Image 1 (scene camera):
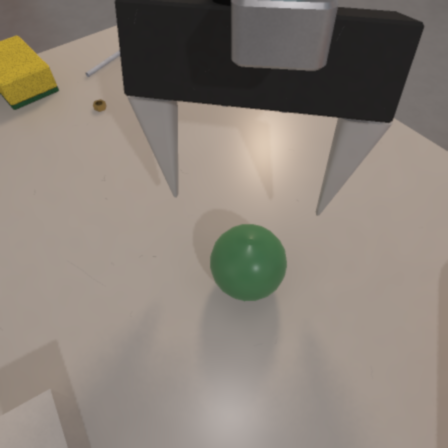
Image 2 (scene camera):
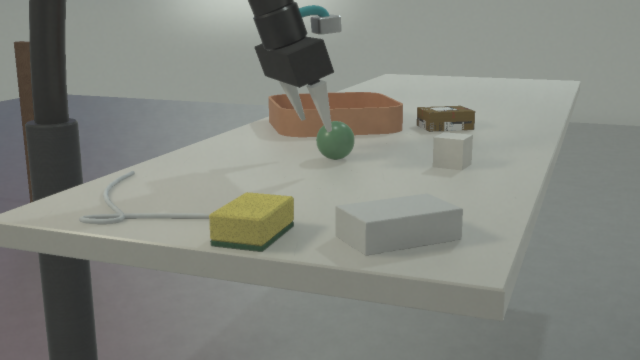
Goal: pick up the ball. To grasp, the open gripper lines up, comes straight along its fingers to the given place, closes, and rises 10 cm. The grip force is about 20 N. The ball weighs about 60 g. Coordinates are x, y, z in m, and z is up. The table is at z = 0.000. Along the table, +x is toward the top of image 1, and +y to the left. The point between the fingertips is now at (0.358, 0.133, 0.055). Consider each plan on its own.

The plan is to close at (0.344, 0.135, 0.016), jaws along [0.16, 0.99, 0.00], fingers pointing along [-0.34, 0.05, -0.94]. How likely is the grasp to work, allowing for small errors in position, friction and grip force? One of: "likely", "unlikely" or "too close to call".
unlikely

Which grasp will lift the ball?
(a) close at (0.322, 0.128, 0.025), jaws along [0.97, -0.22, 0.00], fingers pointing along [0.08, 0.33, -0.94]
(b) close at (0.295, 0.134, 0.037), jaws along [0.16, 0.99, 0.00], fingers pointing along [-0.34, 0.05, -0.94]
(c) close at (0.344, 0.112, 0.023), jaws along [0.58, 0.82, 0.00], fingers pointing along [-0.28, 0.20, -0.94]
(a)

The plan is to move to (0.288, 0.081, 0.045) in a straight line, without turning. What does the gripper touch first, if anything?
The ball
